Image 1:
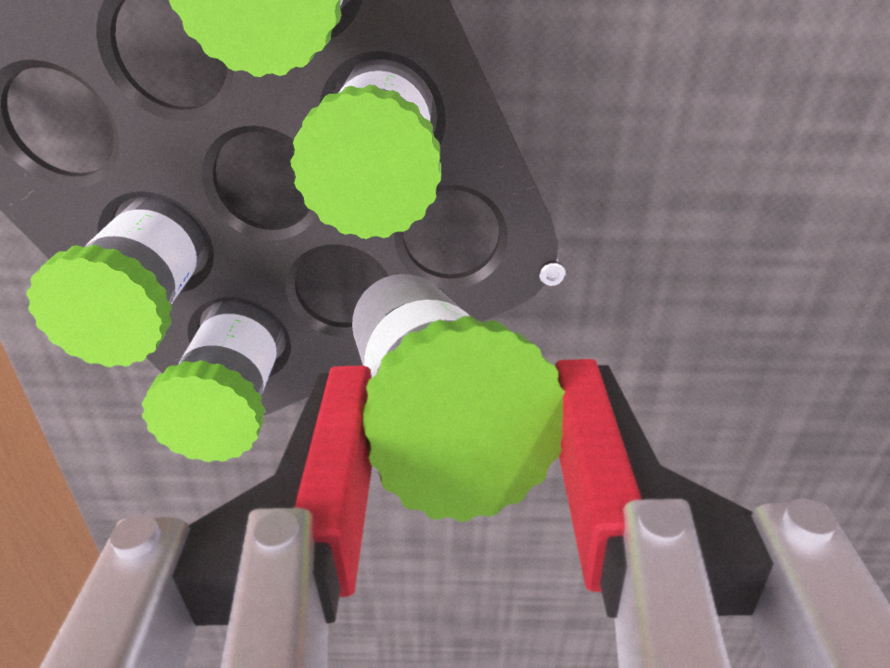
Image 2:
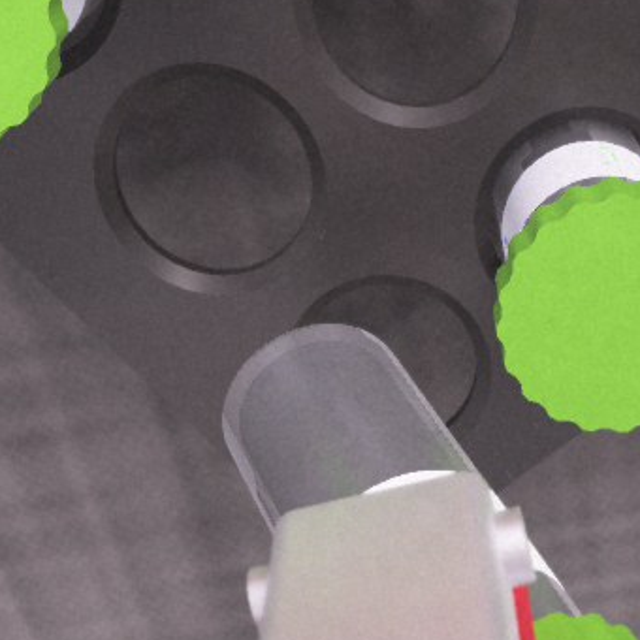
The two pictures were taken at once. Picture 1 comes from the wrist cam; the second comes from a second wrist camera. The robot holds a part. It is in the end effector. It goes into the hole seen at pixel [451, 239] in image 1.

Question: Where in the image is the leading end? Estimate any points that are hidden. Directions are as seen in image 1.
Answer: (401, 322)
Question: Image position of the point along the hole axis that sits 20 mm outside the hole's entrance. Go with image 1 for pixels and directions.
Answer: (451, 277)
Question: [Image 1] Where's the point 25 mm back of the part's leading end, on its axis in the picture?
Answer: (422, 353)
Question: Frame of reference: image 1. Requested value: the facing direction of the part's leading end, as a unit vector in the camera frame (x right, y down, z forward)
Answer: [-0.22, -0.25, 0.94]
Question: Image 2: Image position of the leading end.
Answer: (312, 404)
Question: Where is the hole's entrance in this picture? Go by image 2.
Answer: (388, 375)
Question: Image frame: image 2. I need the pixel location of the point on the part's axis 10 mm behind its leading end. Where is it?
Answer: (342, 452)
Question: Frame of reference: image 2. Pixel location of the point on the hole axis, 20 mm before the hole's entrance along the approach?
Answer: (388, 441)
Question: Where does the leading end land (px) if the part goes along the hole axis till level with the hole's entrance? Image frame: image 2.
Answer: (323, 310)
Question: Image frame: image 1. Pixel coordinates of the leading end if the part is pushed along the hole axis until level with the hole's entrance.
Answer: (408, 261)
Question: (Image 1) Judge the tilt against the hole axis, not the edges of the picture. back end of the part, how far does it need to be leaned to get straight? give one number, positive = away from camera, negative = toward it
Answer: +20.2°
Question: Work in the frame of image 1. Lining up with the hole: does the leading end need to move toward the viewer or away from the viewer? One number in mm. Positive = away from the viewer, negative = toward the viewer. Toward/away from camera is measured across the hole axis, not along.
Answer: -7.1
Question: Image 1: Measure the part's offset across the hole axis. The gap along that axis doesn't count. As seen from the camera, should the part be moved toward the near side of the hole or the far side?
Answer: near
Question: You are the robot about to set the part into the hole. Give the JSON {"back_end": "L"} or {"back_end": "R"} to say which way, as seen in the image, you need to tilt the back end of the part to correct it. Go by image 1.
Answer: {"back_end": "L"}
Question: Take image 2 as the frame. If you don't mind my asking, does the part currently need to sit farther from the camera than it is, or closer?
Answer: farther
